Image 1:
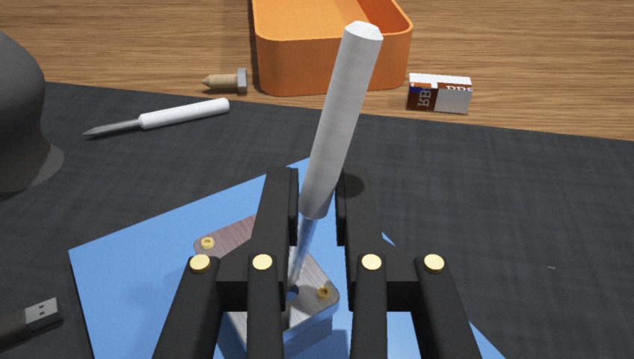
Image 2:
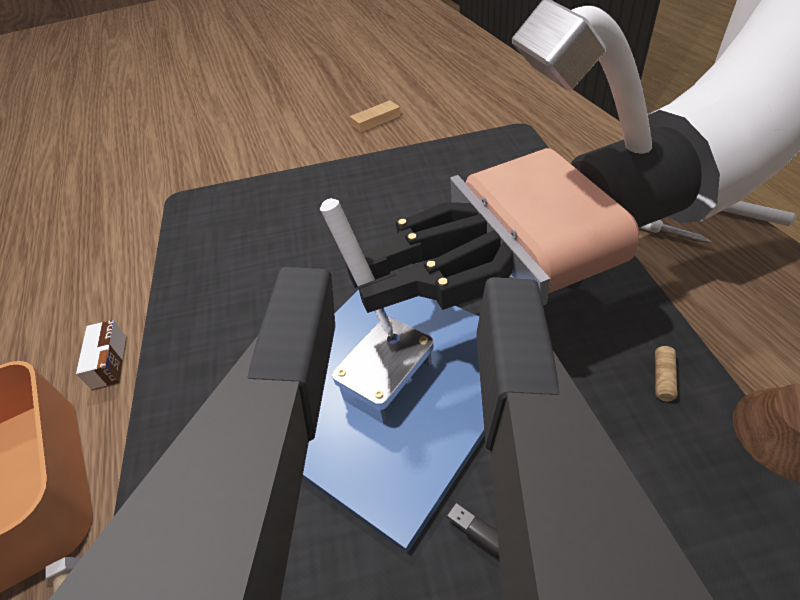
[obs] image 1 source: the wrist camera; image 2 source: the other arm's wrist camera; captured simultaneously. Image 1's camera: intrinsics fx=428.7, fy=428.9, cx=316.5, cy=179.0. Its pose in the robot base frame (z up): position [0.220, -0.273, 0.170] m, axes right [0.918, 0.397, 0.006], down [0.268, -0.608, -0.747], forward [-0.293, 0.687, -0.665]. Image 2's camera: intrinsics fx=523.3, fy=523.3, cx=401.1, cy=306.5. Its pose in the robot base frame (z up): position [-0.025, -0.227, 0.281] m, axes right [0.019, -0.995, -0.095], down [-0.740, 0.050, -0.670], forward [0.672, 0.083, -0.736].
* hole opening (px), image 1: (288, 291)
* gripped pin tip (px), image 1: (288, 290)
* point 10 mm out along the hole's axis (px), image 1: (287, 274)
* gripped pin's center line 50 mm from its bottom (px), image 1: (321, 178)
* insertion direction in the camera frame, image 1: [-0.01, 0.75, 0.66]
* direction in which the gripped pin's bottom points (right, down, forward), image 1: [-0.24, 0.82, 0.52]
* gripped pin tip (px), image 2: (392, 338)
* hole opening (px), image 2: (393, 338)
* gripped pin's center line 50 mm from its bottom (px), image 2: (362, 274)
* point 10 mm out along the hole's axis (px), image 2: (391, 328)
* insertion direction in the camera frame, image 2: [0.09, 0.67, 0.74]
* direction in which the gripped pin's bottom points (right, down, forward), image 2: [0.33, 0.74, 0.59]
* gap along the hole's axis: 0.3 mm
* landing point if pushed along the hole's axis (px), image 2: (392, 338)
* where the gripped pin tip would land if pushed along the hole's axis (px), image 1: (288, 290)

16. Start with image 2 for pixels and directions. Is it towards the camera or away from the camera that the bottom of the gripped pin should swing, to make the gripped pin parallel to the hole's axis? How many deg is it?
away, 11 degrees

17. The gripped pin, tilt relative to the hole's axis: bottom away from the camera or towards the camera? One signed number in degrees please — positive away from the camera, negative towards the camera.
-11

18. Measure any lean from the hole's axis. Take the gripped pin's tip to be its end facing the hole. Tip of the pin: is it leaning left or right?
Right.

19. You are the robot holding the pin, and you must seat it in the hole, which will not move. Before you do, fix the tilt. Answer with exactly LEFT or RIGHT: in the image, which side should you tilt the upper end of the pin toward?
RIGHT
